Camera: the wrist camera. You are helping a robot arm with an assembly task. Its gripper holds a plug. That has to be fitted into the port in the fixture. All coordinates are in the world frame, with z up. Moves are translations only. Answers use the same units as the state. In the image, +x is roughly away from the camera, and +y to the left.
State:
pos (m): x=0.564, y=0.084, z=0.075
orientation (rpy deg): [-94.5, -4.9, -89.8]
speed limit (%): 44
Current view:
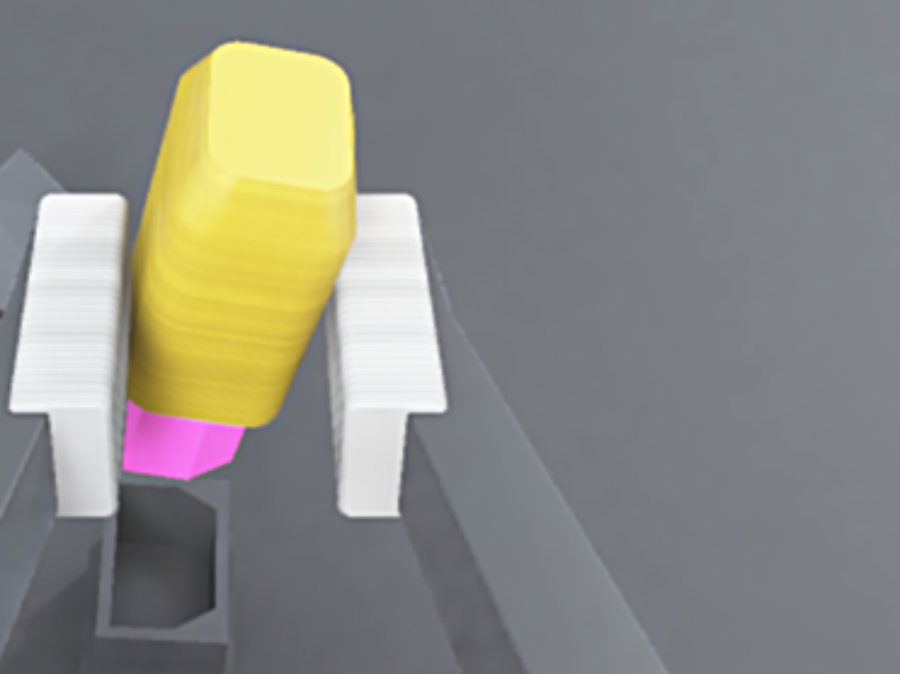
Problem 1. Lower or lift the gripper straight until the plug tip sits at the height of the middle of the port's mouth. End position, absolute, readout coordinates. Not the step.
x=0.564, y=0.084, z=0.049
